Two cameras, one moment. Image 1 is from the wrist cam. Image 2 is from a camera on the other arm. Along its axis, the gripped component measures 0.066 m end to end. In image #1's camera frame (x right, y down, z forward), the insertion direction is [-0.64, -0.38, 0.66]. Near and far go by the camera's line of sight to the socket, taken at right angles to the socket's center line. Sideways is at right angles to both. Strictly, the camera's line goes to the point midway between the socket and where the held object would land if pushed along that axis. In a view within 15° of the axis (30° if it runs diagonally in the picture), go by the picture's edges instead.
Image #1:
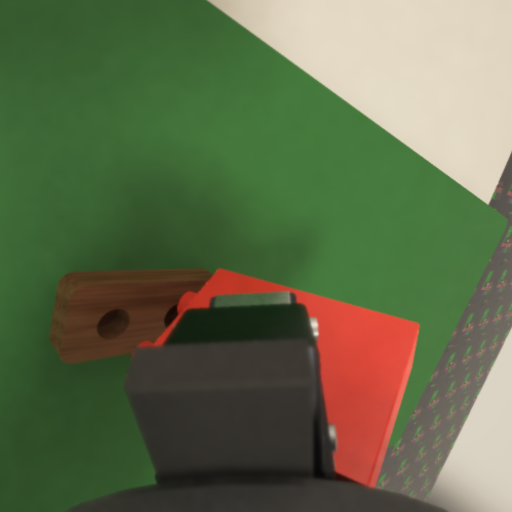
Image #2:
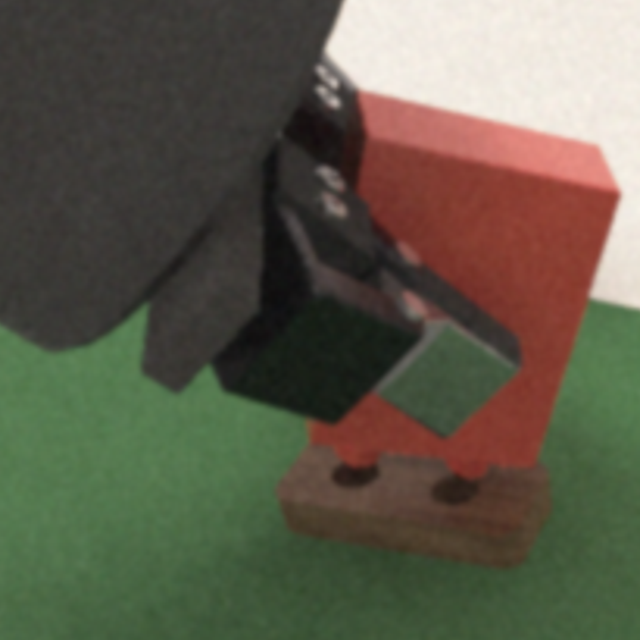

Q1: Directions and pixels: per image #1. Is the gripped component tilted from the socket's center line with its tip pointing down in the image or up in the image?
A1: Down

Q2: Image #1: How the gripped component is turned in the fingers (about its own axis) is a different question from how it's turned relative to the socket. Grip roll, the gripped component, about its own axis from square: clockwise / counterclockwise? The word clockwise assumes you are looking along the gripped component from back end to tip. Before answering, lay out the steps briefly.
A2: Across its tip, its midline runs from (130, 366) to (192, 295)
Square in the fingers, that would run from (129, 363) to (193, 298)
So it's rolled about 5° counterclockwise
=> Counterclockwise

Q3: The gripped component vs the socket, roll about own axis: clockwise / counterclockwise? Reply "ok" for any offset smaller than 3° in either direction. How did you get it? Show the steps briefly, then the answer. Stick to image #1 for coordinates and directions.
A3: Across its tip, its midline runs from (130, 366) to (192, 295)
Matched to the socket, that would run from (127, 342) to (193, 316)
So it's rolled about 31° counterclockwise
=> Counterclockwise

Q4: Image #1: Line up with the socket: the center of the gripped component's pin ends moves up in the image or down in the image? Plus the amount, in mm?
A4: 1.6 mm down

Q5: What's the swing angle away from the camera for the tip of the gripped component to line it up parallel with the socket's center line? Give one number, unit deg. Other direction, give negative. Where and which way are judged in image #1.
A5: 8

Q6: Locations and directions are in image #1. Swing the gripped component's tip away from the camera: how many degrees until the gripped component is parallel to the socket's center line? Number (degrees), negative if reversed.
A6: 8

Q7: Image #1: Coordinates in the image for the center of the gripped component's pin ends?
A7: (163, 328)

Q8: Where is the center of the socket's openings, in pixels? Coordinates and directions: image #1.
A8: (147, 320)

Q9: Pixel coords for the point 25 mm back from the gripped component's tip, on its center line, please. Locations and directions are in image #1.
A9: (237, 355)

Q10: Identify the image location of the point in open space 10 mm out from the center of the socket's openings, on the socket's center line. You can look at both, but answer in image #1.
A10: (164, 337)

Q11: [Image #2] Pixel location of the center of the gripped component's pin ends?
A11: (411, 460)

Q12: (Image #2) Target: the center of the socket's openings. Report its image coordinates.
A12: (405, 481)

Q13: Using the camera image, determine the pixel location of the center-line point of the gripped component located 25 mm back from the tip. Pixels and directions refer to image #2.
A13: (438, 352)

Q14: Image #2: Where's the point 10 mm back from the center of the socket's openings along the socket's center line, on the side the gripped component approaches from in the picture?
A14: (396, 440)

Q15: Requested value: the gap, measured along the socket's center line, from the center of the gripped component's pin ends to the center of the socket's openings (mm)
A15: 5.5

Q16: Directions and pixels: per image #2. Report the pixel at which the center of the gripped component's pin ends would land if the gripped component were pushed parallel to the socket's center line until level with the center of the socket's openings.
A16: (416, 482)

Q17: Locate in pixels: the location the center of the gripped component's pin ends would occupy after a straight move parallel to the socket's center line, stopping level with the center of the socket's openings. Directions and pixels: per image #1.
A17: (154, 319)

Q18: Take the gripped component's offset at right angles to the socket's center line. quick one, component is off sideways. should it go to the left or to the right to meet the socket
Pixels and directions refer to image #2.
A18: to the left

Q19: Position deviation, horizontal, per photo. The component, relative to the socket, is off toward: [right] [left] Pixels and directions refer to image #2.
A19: Right
